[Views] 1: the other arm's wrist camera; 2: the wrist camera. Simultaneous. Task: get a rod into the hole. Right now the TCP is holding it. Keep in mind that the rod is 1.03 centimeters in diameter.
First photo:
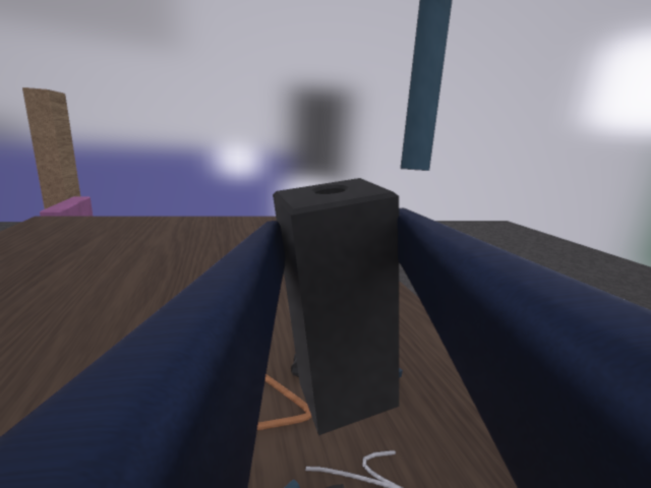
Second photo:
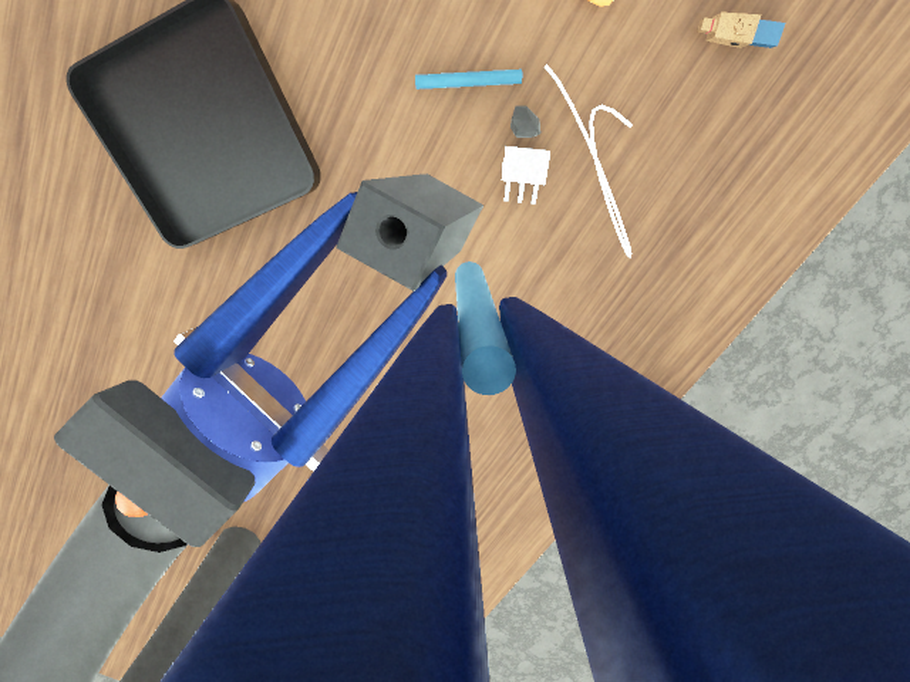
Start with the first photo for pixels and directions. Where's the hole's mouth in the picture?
[330, 189]
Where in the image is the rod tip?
[414, 169]
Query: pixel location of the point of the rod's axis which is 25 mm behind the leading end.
[424, 94]
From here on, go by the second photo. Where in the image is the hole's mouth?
[391, 232]
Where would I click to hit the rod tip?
[469, 275]
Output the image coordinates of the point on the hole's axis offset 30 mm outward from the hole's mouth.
[359, 245]
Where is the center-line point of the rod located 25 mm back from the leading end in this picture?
[472, 293]
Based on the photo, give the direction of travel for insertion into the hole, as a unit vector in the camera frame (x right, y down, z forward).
[0.21, -0.35, 0.91]
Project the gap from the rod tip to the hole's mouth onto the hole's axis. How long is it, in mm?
2 mm
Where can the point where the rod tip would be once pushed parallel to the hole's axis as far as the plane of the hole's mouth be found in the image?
[470, 274]
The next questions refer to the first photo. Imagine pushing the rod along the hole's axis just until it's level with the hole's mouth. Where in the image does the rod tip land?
[414, 175]
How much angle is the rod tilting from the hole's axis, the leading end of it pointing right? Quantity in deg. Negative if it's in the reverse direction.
-7.3
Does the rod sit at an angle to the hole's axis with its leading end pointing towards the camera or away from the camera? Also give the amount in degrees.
11.1 degrees towards
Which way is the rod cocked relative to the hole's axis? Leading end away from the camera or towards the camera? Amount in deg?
11.1 degrees towards
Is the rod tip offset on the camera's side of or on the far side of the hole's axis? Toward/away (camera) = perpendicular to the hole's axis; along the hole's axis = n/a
Far side
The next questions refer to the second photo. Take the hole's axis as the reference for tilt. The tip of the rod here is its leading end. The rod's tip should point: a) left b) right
b
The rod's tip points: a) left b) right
a
